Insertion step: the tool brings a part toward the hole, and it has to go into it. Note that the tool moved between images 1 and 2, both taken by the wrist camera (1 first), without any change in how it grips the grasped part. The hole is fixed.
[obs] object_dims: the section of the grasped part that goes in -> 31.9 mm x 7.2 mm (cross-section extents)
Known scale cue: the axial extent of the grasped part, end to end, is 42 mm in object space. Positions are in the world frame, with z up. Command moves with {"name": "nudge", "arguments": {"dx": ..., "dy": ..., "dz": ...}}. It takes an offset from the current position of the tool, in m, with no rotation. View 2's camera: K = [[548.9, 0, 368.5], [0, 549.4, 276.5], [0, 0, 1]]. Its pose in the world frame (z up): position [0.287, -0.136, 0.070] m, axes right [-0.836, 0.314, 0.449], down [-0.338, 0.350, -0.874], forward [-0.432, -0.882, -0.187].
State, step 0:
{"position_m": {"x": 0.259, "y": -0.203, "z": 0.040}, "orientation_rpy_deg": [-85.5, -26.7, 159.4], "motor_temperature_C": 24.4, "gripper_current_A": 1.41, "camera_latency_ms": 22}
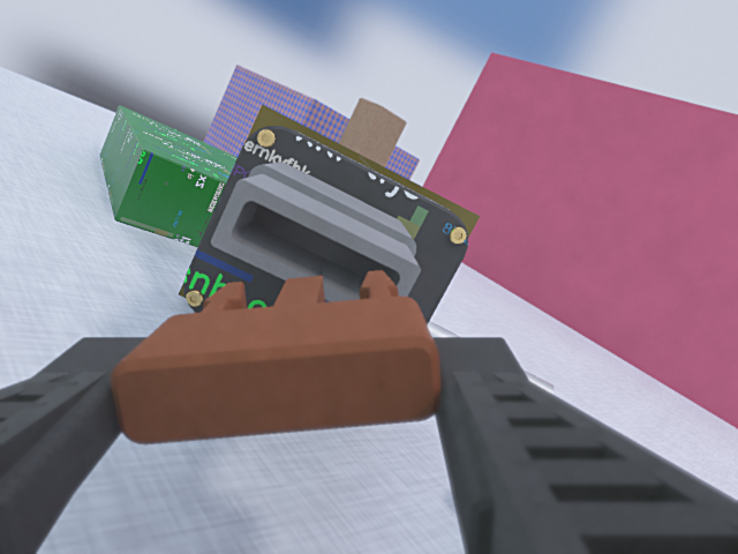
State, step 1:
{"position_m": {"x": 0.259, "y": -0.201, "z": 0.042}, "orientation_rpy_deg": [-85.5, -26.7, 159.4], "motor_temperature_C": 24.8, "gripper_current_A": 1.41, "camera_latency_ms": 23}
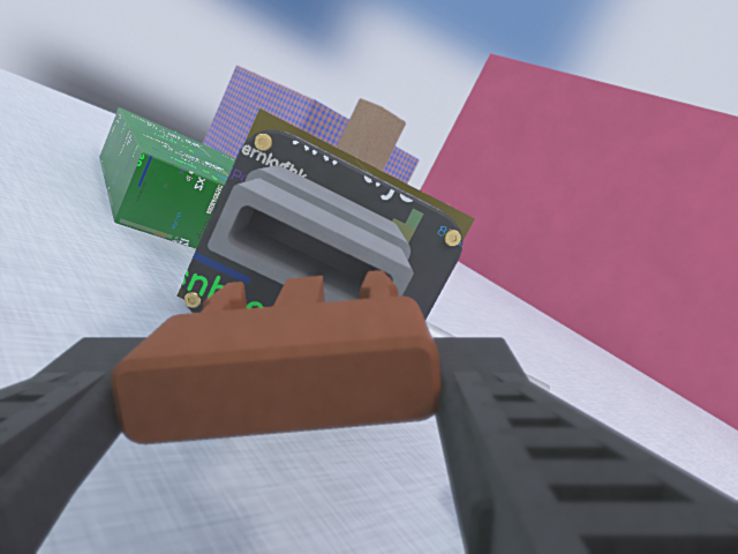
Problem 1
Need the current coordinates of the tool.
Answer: {"x": 0.259, "y": -0.201, "z": 0.042}
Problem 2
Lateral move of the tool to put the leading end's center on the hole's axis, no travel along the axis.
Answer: {"name": "nudge", "arguments": {"dx": 0.002, "dy": -0.001, "dz": 0.005}}
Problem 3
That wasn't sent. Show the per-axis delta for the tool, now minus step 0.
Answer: {"x": 0.000, "y": 0.002, "z": 0.002}
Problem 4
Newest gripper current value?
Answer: 1.41 A
